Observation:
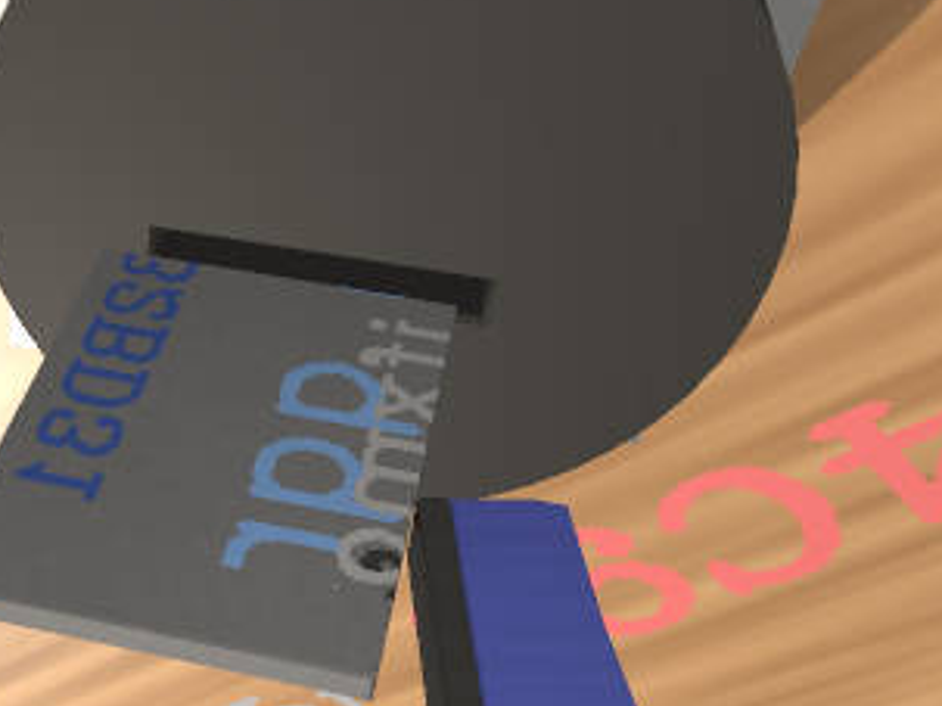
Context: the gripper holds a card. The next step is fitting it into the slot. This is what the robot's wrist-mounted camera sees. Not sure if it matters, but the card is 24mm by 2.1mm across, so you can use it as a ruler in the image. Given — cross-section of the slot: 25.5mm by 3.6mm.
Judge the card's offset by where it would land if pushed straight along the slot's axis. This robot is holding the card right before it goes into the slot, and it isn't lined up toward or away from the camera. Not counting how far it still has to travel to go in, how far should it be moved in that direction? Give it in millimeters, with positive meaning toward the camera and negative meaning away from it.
-7.0 mm
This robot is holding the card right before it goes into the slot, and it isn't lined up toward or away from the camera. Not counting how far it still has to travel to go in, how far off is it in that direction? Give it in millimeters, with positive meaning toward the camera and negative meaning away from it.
+7.0 mm
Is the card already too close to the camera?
Yes
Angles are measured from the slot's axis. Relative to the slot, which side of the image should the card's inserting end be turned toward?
Left
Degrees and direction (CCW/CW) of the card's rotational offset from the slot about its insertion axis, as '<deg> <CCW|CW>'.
4 CCW
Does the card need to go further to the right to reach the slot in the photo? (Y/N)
Y
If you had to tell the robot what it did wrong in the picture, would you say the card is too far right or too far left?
I'd say it's too far left.
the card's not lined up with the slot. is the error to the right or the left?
to the left
